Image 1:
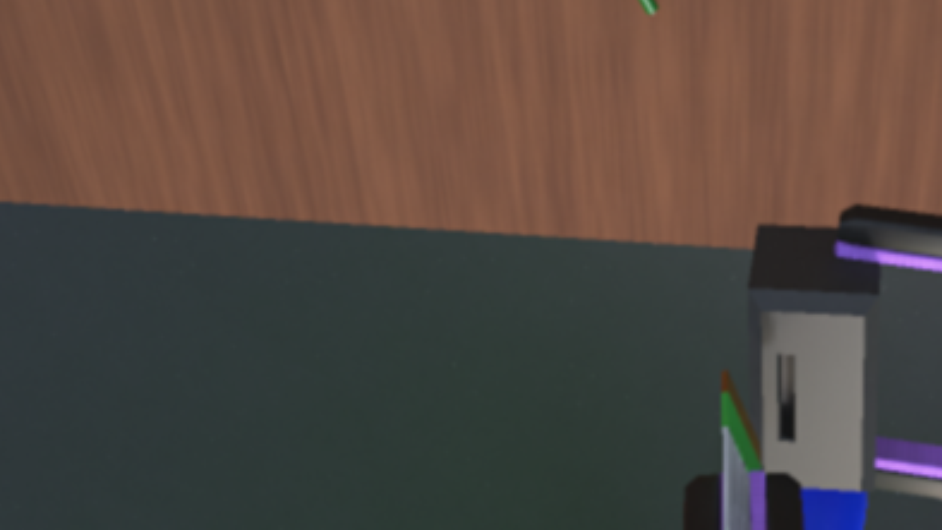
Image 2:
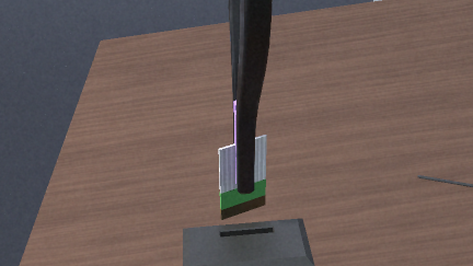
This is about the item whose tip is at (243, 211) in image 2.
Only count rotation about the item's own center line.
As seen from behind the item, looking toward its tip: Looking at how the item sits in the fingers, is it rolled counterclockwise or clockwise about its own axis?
counterclockwise
